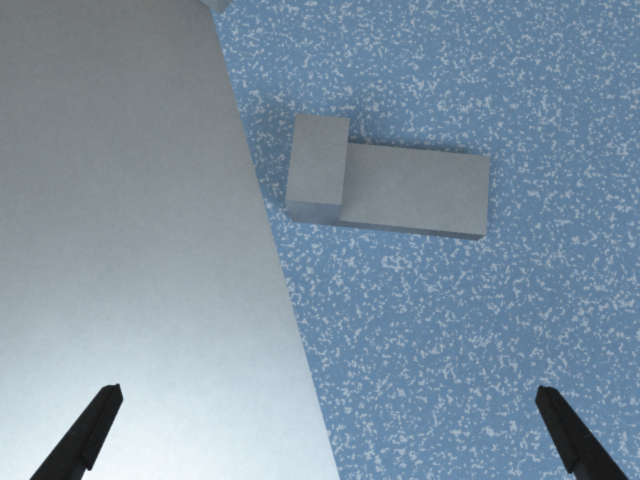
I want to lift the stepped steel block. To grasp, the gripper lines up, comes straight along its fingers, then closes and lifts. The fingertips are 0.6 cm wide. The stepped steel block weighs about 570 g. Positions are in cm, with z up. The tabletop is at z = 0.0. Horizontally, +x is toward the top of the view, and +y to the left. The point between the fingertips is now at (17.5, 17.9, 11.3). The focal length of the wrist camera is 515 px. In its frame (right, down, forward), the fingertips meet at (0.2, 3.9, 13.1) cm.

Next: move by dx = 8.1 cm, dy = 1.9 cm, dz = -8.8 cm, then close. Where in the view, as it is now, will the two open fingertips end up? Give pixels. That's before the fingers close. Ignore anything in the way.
(169, 185) and (402, 185)

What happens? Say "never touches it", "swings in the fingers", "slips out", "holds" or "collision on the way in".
holds

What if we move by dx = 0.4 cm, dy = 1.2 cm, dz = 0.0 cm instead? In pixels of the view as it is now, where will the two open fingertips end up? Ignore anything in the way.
(76, 376) and (487, 378)

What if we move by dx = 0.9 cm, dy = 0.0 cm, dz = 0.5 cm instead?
(116, 355) and (542, 356)
